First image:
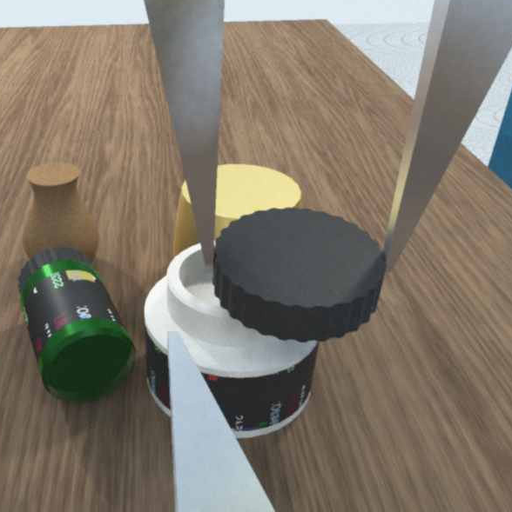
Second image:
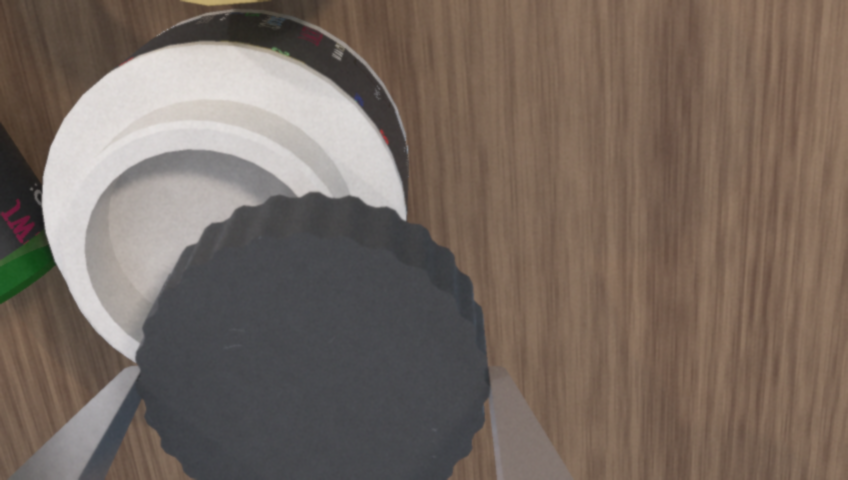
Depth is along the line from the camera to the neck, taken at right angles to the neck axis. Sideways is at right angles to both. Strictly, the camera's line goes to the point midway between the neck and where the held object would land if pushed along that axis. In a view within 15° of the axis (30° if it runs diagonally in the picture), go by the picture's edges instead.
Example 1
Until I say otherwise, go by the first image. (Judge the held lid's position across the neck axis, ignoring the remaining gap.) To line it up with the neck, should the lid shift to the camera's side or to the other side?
the other side
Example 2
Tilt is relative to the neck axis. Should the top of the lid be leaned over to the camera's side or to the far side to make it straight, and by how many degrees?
To the far side, 3 degrees.
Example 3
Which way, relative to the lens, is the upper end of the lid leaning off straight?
Toward the lens
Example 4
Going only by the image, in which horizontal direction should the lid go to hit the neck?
Leftward
